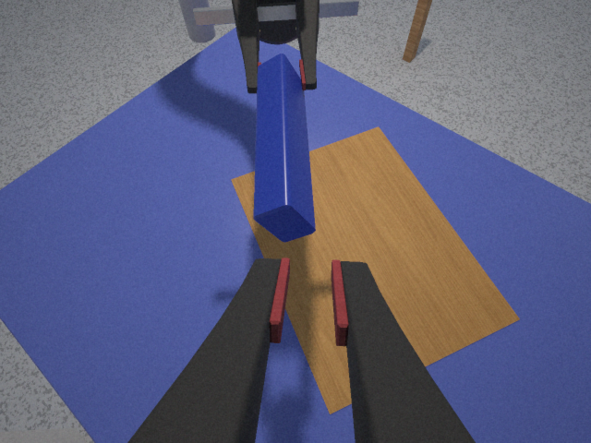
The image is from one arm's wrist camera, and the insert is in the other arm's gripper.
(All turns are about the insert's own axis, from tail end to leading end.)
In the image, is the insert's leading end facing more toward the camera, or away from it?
Toward
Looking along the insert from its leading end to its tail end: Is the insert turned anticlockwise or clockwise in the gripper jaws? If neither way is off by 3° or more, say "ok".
Anticlockwise
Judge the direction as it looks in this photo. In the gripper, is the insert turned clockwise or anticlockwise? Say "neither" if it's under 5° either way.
Anticlockwise
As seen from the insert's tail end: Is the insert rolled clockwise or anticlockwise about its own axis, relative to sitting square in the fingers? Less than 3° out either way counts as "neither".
Clockwise
